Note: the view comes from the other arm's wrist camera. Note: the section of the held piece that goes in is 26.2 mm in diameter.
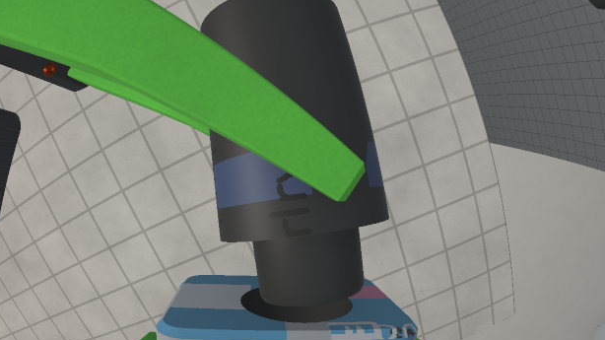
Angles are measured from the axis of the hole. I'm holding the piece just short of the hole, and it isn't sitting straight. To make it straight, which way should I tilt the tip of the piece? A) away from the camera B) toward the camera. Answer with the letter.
A

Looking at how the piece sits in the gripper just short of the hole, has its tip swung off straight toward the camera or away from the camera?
Its tip has swung 4° toward the camera.

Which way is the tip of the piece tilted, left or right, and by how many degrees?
Right, 10 degrees

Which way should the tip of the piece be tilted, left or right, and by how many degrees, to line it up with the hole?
Left, 10 degrees

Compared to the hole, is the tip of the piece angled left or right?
Right.

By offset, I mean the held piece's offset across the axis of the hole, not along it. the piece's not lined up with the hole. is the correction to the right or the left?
to the left

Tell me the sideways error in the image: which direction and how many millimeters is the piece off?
Right, 4 mm
